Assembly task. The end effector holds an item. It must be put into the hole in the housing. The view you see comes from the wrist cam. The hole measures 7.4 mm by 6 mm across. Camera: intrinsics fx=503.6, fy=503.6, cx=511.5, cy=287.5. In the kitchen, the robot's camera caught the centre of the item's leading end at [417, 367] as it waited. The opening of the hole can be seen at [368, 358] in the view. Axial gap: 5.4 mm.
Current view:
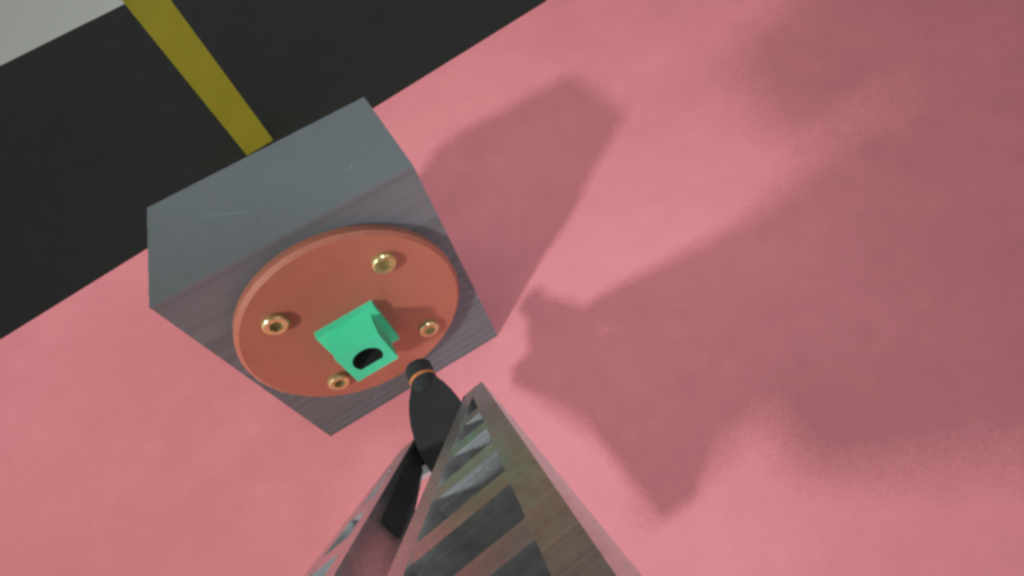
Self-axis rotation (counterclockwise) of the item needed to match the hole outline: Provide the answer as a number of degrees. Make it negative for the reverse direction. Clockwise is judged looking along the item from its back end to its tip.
0
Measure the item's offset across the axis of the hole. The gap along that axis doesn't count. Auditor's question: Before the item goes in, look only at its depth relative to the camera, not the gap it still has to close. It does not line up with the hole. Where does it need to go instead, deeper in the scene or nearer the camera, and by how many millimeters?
Nearer the camera, 4 mm
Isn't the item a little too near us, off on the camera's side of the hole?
No
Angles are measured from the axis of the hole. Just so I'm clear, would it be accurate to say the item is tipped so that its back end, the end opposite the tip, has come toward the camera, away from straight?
Yes
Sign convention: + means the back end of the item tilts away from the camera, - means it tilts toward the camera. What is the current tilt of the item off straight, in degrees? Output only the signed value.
-2
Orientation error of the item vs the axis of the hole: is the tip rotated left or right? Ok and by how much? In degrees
1° right
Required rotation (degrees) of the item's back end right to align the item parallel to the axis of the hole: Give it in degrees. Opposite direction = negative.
1
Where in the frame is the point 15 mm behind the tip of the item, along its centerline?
[439, 414]
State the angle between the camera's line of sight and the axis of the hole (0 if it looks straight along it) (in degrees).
50
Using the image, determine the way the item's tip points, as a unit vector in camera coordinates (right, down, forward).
[-0.45, -0.61, 0.65]
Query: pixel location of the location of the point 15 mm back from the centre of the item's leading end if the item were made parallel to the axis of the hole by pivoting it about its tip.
[440, 415]
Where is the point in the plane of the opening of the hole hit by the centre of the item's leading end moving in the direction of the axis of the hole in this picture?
[410, 351]
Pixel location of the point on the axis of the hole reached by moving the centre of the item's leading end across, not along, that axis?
[374, 375]
